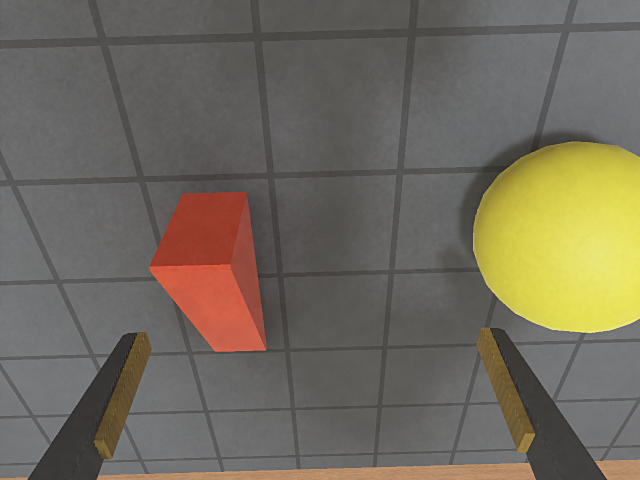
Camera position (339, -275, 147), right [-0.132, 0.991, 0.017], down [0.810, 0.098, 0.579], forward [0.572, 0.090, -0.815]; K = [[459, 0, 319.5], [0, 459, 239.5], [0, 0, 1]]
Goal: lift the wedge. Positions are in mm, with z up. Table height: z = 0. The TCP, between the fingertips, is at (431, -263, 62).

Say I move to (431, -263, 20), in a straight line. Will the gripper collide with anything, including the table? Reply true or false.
true
